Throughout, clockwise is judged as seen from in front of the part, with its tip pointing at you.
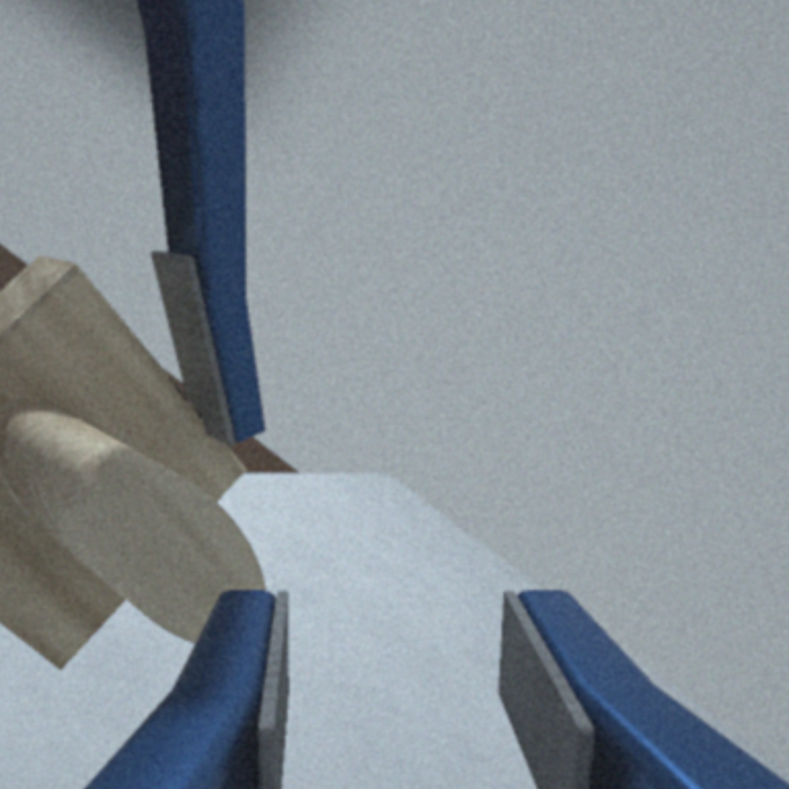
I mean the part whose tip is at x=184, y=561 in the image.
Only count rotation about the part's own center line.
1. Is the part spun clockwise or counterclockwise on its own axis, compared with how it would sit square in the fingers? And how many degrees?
25° counterclockwise
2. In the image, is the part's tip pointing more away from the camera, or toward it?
toward
